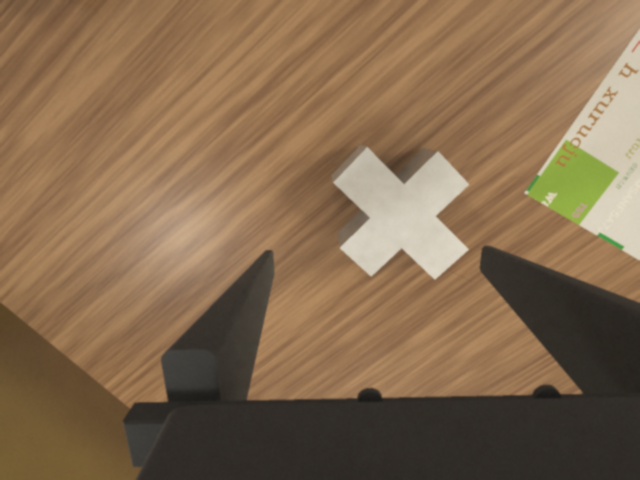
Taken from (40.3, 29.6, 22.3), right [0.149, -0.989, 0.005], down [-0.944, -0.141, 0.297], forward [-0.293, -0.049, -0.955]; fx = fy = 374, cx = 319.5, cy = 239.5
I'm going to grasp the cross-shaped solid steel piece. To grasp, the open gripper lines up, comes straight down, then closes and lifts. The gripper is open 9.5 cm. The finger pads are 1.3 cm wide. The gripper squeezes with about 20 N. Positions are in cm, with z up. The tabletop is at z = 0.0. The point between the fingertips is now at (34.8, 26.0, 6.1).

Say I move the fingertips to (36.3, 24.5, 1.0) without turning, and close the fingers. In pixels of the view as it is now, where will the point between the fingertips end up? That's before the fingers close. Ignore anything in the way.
(394, 208)

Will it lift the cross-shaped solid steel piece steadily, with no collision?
Yes.

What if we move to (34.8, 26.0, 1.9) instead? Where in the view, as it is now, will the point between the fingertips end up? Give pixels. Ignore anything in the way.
(367, 234)

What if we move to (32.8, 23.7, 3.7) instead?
(406, 283)

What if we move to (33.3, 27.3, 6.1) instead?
(345, 284)

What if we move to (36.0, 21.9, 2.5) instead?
(445, 227)

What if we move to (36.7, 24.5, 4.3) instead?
(409, 215)

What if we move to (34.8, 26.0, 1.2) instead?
(365, 231)
